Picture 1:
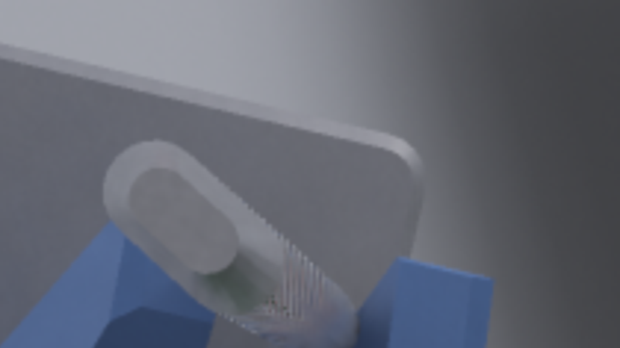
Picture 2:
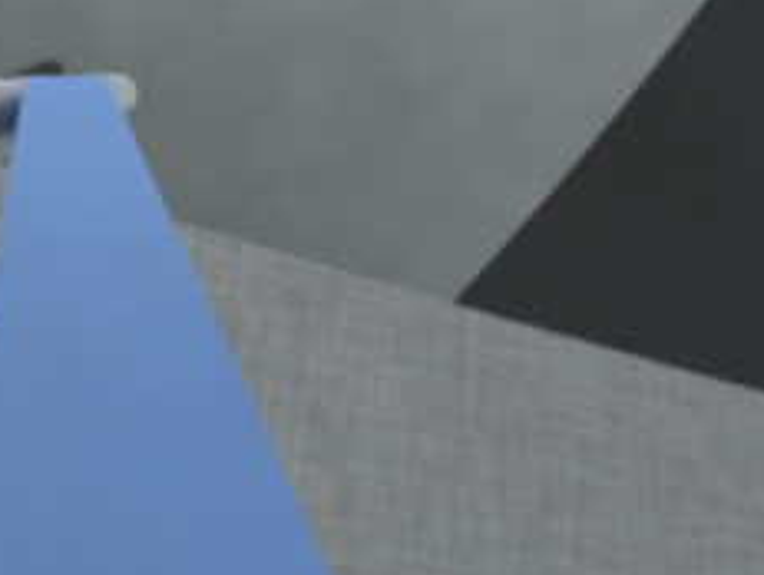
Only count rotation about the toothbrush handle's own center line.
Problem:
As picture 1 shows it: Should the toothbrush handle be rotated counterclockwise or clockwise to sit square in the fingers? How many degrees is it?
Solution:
Counterclockwise, 30 deg

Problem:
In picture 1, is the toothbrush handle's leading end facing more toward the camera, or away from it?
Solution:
Toward

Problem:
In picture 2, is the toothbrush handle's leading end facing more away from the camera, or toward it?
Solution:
Away

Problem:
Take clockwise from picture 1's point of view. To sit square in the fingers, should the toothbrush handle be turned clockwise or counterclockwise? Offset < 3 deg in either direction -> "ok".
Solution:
Counterclockwise

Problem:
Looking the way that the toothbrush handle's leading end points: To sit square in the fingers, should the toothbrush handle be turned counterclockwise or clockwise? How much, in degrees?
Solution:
Clockwise, 30 deg
